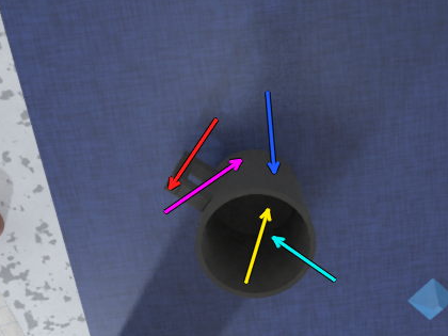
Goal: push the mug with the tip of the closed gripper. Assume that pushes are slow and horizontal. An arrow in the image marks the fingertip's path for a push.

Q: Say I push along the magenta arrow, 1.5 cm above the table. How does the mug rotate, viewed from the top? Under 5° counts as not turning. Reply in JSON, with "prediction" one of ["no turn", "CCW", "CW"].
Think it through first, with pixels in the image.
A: The push goes from (165, 211) to (240, 160).
In the image, it goes mostly right.
The center of mass is at (247, 208). Projected to the push's height, it's at (247, 196).
The push's line passes above the center of mass.
Pushing right, above the center of mass, turns it clockwise.
Answer: {"prediction": "CW"}
